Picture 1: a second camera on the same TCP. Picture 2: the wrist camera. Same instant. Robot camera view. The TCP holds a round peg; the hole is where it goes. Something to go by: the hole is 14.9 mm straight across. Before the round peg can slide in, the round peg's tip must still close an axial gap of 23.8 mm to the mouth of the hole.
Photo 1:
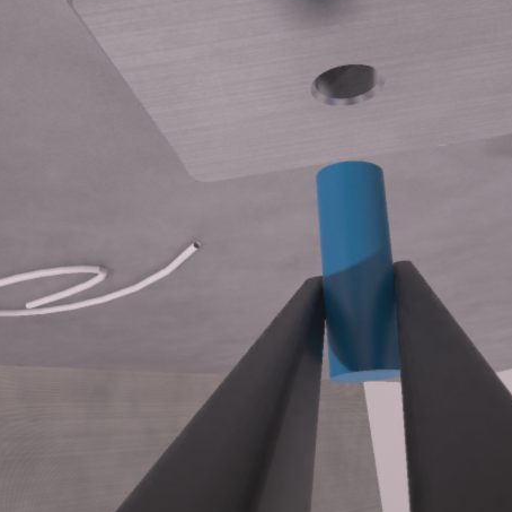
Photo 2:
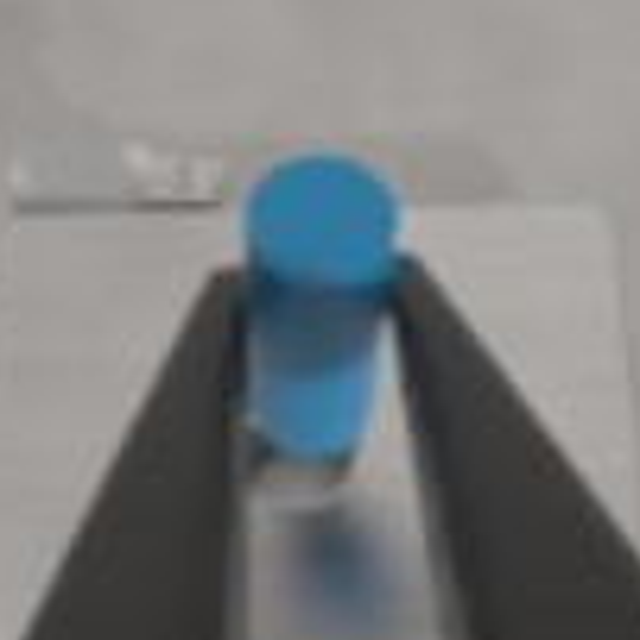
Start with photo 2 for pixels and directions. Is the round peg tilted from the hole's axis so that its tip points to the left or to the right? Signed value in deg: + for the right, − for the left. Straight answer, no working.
-4
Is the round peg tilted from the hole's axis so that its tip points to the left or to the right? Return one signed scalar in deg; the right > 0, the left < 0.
-4
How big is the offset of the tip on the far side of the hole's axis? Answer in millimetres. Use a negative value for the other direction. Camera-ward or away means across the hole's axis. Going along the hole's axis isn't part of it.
-3.3
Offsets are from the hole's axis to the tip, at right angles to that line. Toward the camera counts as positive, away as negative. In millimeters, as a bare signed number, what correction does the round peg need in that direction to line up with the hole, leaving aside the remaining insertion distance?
-3.3
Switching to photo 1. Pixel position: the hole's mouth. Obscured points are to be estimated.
x=348, y=86
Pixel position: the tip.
x=349, y=176
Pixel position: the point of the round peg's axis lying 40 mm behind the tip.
x=366, y=361
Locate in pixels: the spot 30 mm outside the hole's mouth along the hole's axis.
x=367, y=205
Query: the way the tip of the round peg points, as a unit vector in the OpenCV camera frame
[-0.09, -0.94, 0.34]
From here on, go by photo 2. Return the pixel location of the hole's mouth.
x=297, y=452
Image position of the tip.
x=311, y=400
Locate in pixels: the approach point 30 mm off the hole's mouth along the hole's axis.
x=284, y=356
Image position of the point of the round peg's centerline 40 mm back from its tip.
x=320, y=234
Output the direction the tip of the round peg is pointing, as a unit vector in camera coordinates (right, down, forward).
[-0.03, 0.50, 0.86]
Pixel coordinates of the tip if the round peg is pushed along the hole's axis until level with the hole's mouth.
x=319, y=472
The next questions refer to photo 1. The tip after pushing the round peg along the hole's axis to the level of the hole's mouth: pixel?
x=334, y=81
